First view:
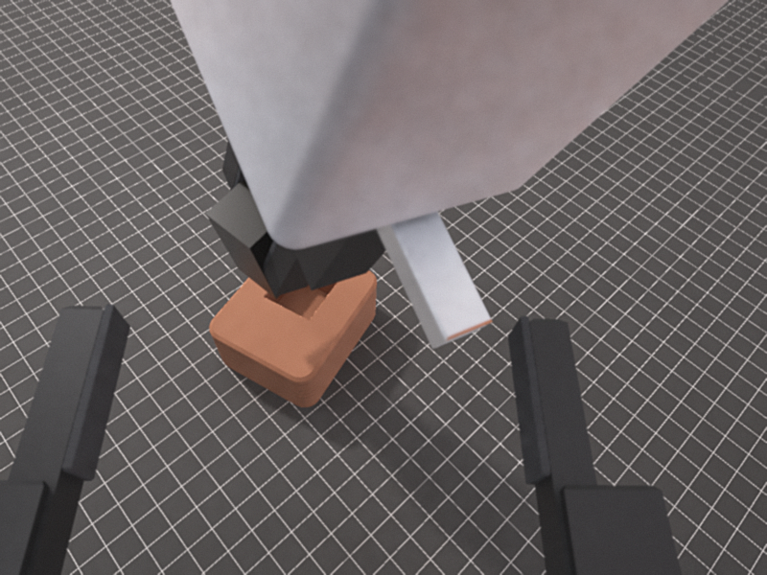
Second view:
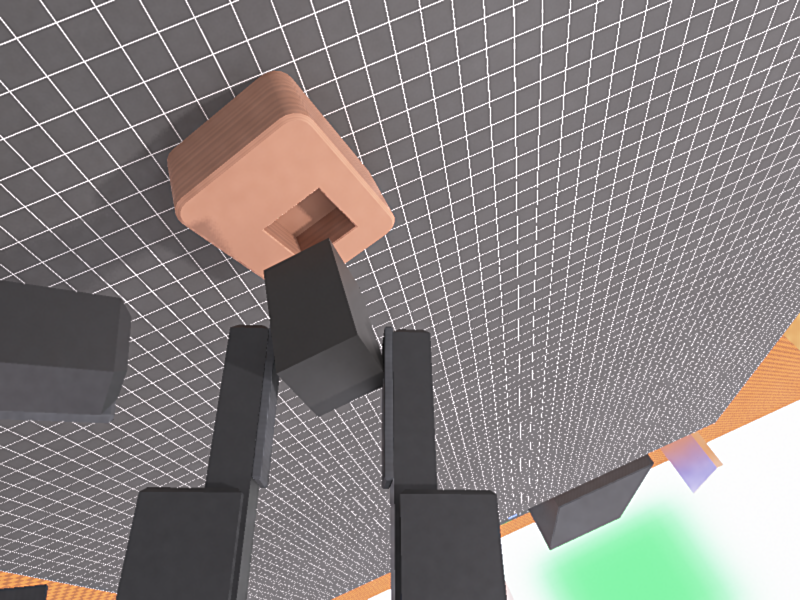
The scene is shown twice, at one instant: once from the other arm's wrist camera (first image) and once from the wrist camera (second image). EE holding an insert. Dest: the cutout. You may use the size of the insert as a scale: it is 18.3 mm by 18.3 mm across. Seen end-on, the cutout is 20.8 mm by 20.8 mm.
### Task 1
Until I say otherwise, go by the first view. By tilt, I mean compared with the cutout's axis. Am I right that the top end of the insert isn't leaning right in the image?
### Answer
Yes
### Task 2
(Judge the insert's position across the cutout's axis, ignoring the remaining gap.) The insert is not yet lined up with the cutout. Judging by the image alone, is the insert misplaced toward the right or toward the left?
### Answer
Toward the left
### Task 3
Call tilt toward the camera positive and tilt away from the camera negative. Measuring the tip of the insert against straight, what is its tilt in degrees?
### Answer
-8°
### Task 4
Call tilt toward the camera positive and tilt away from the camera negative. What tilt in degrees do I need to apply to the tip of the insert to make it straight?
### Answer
+8°
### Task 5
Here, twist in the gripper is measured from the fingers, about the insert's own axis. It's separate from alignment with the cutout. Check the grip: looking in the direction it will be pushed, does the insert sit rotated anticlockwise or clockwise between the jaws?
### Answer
It sits rotated anticlockwise between the jaws.
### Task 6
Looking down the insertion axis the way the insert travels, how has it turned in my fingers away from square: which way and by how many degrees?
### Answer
Counterclockwise, 26 degrees
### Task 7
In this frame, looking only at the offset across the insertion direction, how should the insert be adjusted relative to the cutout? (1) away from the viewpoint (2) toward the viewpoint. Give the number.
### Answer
1
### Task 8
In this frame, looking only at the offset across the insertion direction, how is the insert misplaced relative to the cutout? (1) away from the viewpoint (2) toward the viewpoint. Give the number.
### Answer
2
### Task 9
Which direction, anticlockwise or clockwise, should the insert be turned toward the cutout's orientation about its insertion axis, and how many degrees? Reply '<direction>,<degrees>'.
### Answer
anticlockwise,11
